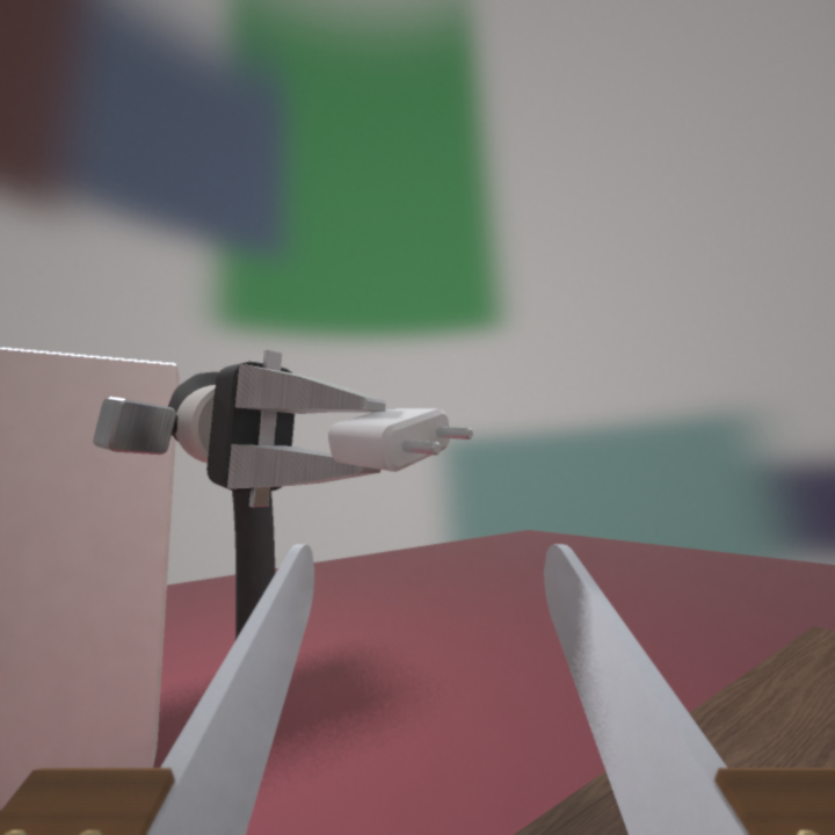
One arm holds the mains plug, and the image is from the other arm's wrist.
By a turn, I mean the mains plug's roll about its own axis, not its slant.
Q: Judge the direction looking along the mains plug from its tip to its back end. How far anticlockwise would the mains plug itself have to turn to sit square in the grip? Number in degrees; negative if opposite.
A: -18
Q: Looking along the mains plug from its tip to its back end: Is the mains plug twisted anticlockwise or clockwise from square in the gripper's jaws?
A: anticlockwise
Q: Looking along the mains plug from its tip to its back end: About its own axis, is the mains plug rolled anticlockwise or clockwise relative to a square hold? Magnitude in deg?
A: 18° anticlockwise
